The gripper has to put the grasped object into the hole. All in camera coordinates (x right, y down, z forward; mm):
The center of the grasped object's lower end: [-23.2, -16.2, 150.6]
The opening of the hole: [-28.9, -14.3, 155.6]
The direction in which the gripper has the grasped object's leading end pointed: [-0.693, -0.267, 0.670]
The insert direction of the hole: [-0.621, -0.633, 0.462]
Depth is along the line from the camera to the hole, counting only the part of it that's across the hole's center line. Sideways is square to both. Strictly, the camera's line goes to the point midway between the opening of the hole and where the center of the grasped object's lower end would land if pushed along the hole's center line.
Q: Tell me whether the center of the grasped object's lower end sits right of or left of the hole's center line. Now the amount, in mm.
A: Right, 5.2 mm

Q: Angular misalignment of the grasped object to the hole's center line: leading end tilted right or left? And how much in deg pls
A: Left, 17°

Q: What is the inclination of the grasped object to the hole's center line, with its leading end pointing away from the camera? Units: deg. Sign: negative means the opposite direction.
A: 18

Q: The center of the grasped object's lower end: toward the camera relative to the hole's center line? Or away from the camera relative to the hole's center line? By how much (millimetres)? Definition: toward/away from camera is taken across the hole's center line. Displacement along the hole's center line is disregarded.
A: Toward, 3.5 mm
